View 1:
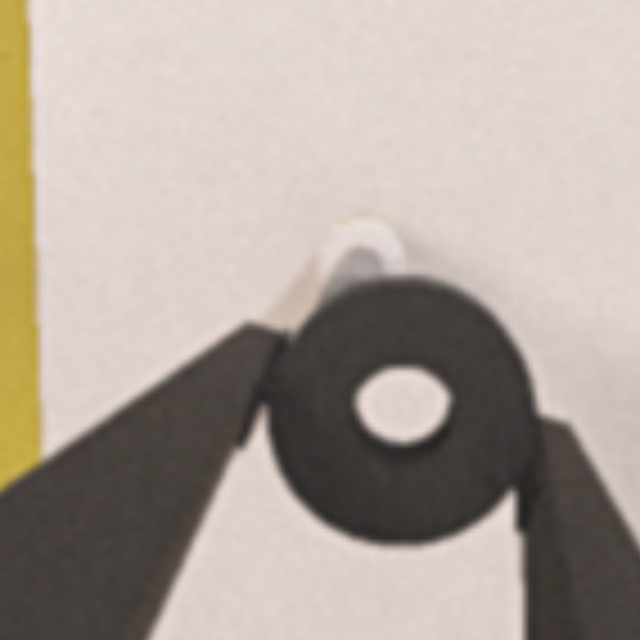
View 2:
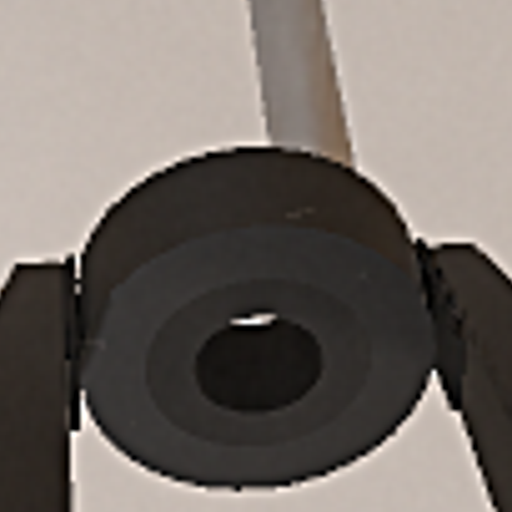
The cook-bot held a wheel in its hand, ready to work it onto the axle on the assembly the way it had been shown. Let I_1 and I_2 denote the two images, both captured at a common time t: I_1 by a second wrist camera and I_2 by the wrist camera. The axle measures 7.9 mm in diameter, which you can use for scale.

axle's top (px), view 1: (351, 310)
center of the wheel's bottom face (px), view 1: (402, 396)
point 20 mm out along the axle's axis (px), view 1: (345, 334)
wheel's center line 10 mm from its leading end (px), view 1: (403, 416)
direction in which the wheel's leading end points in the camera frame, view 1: [-0.08, -0.13, 0.99]
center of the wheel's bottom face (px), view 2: (246, 278)
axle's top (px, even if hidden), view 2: (341, 328)
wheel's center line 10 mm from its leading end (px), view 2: (258, 361)
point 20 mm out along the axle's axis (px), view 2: (371, 502)
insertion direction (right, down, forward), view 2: [-0.09, -0.66, 0.75]
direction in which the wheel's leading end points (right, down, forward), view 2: [-0.10, -0.65, 0.76]
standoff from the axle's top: 0.002 m
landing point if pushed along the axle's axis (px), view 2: (244, 266)
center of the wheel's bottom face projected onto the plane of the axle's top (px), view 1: (402, 394)
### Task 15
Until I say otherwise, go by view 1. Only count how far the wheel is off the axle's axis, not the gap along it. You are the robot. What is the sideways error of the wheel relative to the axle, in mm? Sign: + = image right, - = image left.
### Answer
+6 mm
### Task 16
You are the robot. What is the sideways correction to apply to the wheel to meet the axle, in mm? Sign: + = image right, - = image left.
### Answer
-6 mm
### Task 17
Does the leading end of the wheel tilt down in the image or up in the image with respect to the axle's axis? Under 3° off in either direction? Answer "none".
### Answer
none
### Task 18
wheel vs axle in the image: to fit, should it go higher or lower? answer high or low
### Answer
high
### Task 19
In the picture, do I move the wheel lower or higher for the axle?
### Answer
Move it higher in the picture.
